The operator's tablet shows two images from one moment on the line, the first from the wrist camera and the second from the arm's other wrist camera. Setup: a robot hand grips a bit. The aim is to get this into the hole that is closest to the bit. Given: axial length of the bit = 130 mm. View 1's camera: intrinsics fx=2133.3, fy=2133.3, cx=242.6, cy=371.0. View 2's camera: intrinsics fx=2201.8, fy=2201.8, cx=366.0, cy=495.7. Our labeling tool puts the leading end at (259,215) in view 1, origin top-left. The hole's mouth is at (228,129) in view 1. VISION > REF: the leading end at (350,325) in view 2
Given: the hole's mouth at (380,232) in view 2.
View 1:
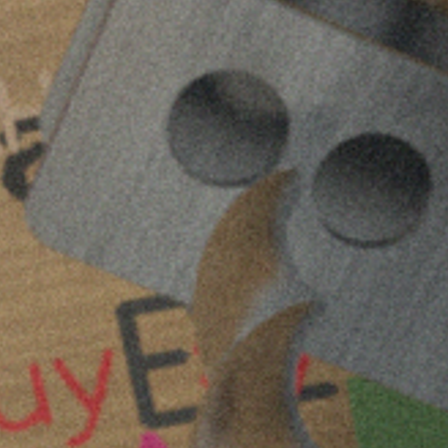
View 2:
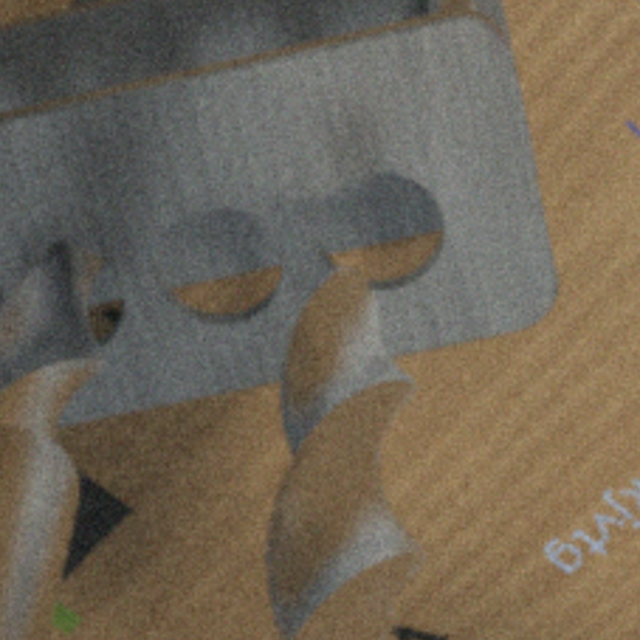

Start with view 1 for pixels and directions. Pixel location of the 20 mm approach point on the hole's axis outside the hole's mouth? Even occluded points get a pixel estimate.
(233,189)

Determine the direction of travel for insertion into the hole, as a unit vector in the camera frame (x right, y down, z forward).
[-0.03, -0.41, 0.91]

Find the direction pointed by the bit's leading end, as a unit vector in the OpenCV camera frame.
[0.00, -0.45, 0.89]

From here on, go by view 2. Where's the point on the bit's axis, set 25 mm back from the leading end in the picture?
(348,433)

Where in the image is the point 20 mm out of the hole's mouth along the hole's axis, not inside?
(381,312)

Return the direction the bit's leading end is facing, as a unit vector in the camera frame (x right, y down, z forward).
[0.00, -0.45, 0.89]

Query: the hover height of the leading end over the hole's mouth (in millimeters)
22.6

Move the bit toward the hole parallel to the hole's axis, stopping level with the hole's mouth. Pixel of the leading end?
(350,232)

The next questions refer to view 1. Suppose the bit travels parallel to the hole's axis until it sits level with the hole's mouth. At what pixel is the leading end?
(251,145)

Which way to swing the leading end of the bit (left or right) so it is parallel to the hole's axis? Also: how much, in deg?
2.2° left

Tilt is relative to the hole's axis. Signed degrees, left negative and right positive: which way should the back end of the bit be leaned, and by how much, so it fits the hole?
+2.2°

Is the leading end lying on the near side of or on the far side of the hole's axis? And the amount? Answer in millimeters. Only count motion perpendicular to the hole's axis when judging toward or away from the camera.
2.1 mm to the far side

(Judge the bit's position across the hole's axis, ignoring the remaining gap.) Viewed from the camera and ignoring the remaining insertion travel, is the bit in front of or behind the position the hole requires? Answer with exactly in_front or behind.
behind

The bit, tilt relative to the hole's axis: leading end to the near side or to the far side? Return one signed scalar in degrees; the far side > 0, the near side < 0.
-2.6

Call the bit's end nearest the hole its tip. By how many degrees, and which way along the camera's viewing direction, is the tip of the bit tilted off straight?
2.6° toward the camera
